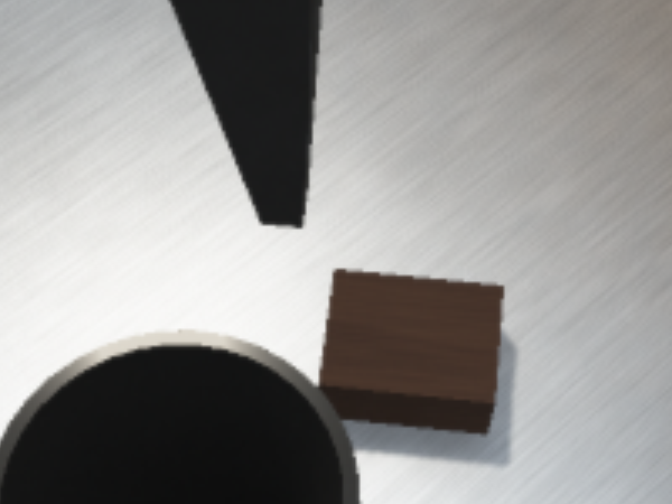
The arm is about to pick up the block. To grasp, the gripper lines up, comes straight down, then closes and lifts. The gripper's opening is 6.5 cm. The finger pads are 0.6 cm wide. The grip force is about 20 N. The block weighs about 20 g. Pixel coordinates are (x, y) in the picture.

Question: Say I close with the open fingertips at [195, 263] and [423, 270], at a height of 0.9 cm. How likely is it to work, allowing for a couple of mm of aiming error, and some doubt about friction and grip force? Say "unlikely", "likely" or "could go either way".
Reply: unlikely
